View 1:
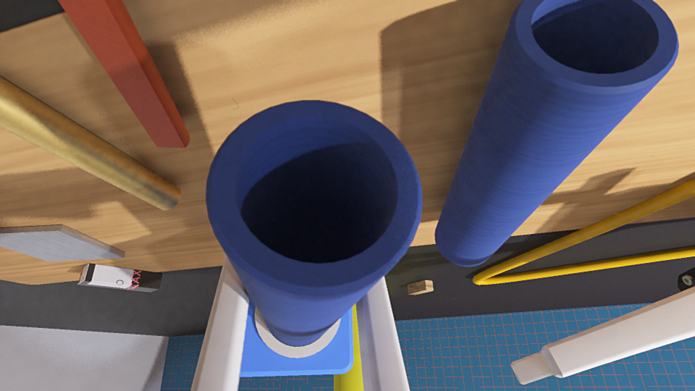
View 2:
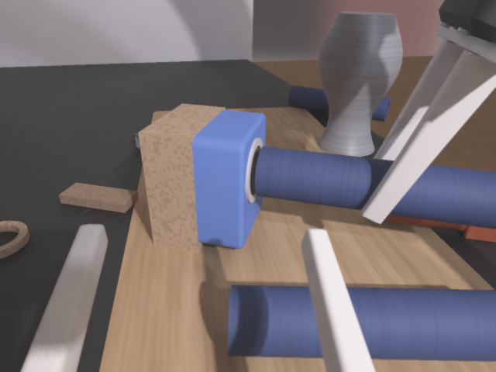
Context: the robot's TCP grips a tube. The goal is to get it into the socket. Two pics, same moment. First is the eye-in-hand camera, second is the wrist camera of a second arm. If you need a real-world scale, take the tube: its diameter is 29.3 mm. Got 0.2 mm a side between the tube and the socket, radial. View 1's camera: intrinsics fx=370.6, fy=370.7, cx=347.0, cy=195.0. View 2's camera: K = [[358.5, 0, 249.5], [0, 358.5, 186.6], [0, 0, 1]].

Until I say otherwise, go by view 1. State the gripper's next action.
It's lined up and straight, so push it straight in.
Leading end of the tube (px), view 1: [299, 310]
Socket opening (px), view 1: [298, 311]
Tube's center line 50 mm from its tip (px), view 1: [302, 289]
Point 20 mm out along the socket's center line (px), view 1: [299, 304]
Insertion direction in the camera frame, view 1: [-0.14, 0.42, 0.90]
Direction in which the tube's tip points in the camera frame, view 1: [-0.14, 0.41, 0.90]
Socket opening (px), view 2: [256, 170]
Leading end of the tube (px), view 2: [260, 171]
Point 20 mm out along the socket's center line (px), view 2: [289, 174]
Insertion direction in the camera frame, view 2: [-0.97, -0.13, 0.20]
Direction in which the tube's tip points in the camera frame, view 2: [-0.97, -0.13, 0.20]
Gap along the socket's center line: 2.7 mm
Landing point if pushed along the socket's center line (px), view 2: [256, 170]
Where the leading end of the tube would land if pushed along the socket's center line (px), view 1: [298, 311]
